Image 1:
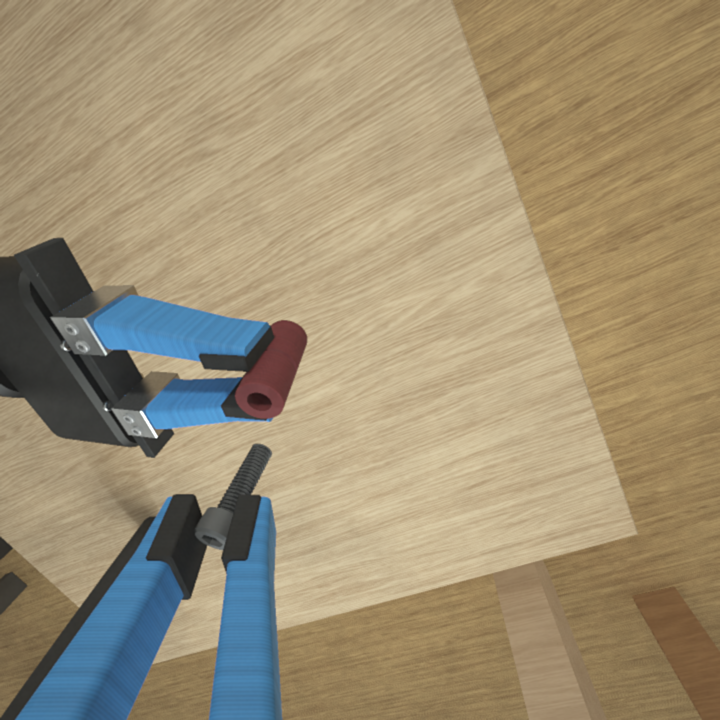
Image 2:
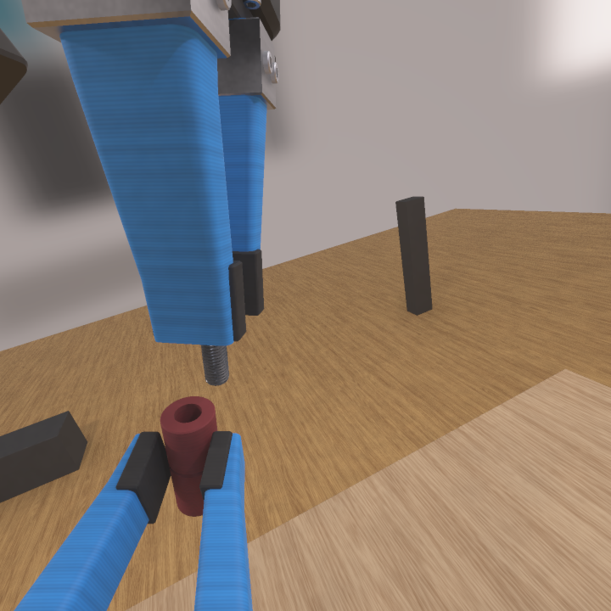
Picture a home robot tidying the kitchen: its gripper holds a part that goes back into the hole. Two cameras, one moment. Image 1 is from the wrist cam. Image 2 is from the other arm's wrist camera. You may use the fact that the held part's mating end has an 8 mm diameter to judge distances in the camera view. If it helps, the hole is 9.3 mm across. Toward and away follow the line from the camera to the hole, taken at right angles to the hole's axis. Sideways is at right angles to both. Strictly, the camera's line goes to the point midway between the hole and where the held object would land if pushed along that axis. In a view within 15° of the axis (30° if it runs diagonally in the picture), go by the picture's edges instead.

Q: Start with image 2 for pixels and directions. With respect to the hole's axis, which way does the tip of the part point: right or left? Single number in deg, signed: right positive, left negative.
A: 1
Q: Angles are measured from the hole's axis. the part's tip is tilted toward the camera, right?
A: no
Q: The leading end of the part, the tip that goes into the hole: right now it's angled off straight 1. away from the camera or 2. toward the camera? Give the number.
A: 1
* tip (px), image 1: (262, 449)
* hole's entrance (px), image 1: (259, 401)
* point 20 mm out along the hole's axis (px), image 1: (240, 444)
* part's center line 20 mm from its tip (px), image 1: (234, 500)
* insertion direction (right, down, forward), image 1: [0.10, -0.61, 0.79]
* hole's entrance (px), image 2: (188, 412)
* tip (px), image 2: (217, 377)
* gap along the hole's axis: 13 mm
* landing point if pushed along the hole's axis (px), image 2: (220, 408)
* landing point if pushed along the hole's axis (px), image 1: (273, 422)
